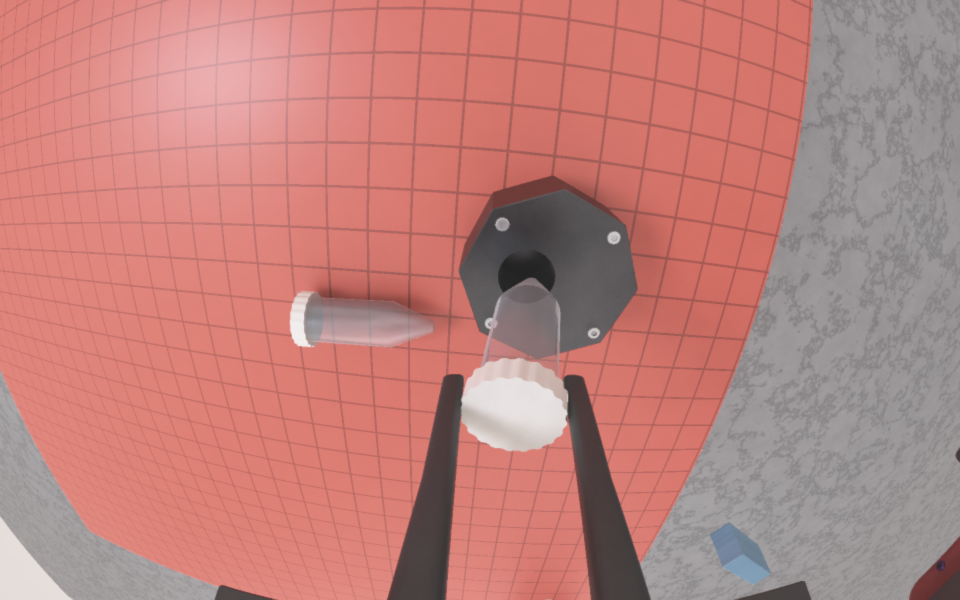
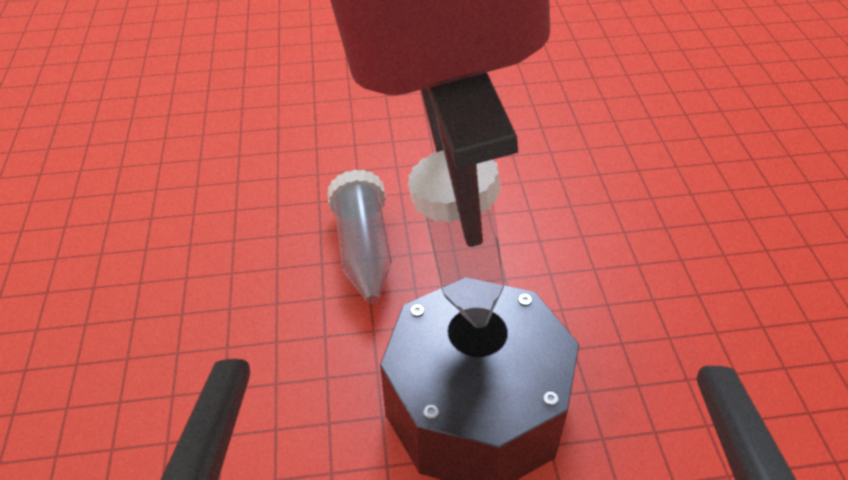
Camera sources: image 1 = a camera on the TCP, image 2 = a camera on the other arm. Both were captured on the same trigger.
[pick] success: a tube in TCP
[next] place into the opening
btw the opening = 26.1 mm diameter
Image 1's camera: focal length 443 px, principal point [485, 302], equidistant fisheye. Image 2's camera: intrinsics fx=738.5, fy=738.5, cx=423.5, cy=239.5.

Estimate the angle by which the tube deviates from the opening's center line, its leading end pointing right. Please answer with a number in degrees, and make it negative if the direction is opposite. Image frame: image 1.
9

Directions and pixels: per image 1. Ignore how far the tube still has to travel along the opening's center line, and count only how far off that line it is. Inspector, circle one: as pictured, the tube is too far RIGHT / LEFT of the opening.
Right

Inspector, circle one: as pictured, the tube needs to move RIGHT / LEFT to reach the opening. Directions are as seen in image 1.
Left

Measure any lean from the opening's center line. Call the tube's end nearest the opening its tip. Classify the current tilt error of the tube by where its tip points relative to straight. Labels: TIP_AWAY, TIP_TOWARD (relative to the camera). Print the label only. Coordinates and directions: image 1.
TIP_TOWARD
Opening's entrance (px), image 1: [526, 277]
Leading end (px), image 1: [531, 284]
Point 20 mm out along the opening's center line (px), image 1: [529, 294]
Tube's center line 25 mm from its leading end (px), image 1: [527, 316]
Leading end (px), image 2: [480, 321]
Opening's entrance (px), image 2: [477, 331]
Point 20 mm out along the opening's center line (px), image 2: [479, 303]
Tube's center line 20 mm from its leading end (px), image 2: [473, 288]
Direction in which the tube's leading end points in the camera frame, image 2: [0.17, 0.73, 0.66]
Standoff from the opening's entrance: 9.0 mm
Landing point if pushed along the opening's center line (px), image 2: [479, 334]
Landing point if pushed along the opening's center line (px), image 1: [530, 276]
